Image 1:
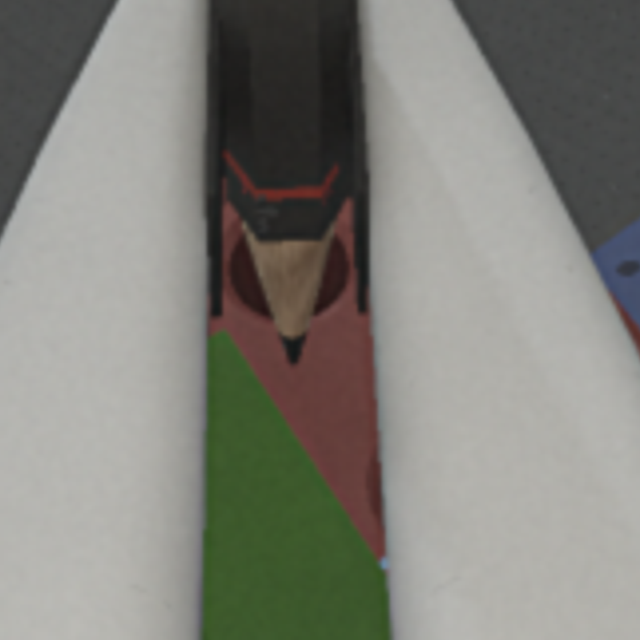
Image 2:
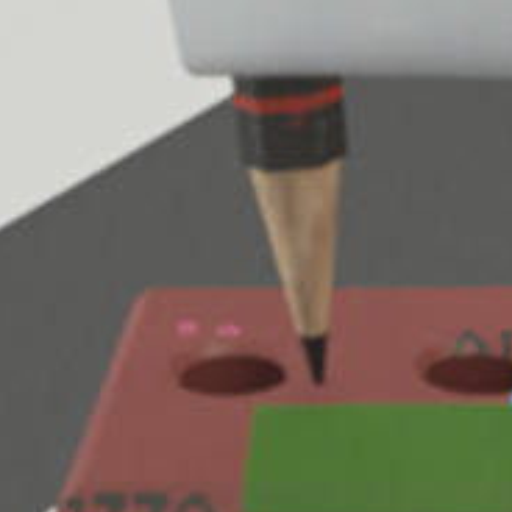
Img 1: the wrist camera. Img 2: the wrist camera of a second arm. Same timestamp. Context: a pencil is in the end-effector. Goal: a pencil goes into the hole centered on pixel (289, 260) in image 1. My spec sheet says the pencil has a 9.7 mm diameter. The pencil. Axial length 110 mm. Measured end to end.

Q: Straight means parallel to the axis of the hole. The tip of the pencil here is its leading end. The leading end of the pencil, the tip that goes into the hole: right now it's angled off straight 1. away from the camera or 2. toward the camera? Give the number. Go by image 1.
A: 2
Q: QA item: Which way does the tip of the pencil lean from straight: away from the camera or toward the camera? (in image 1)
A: The tip leans 5° toward the camera.
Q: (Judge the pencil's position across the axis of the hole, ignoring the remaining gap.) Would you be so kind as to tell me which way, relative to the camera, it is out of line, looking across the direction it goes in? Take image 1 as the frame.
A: Toward the camera
